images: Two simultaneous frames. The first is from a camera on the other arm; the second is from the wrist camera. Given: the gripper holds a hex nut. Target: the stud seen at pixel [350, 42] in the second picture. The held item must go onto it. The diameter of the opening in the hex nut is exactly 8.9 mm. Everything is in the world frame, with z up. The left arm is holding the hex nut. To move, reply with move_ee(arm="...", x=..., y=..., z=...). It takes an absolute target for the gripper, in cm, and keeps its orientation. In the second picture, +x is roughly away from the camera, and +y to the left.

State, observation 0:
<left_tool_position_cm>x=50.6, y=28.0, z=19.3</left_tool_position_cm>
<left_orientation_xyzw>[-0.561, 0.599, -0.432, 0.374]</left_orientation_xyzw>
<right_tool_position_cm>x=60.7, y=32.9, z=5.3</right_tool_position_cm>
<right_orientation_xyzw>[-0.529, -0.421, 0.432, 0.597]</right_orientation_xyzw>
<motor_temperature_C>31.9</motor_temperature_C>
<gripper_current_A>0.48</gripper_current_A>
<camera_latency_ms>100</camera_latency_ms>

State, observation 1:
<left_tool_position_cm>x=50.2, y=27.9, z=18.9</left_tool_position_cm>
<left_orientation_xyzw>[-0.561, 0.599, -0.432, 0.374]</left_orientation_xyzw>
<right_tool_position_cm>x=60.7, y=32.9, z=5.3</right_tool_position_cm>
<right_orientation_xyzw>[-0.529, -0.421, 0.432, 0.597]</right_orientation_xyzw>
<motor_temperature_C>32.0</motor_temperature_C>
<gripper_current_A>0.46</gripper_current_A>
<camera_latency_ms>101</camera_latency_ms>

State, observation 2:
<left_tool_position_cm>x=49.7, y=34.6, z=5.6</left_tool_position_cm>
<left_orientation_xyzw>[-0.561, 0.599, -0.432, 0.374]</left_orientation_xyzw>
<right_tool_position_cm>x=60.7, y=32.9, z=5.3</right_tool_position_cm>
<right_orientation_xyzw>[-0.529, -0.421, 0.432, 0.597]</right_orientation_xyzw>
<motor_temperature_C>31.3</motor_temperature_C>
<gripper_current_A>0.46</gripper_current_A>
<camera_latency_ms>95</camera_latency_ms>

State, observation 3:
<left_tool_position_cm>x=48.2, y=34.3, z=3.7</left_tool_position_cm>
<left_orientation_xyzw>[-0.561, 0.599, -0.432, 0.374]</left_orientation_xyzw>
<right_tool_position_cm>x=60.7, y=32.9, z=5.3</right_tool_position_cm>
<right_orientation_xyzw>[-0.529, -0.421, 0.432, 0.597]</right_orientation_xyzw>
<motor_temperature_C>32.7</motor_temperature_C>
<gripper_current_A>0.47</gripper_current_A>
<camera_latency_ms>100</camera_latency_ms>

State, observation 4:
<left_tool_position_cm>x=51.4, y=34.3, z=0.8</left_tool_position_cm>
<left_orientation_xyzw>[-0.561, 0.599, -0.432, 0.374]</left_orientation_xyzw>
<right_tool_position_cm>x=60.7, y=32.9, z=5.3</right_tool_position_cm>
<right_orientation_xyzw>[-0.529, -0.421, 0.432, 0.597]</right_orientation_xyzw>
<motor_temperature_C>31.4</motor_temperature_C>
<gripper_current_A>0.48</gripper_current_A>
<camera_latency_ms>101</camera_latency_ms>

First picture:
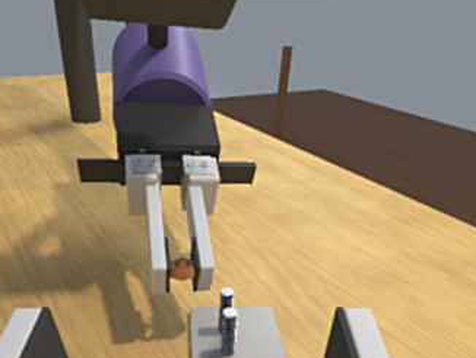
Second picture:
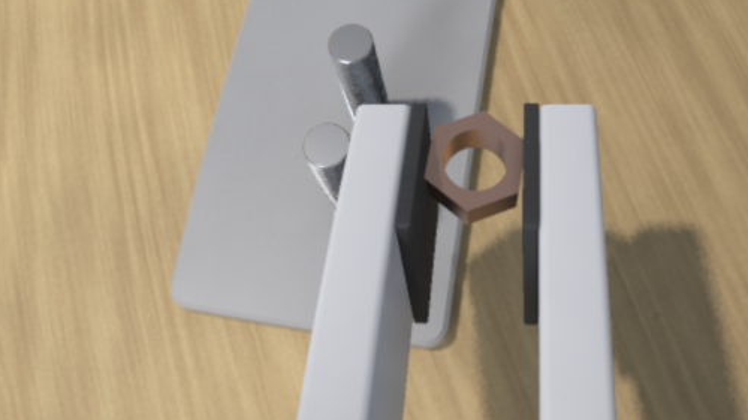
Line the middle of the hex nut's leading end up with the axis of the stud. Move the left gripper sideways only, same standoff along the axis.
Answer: move_ee(arm="left", x=54.2, y=36.2, z=0.8)
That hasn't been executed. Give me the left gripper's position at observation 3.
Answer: x=48.2, y=34.3, z=3.7
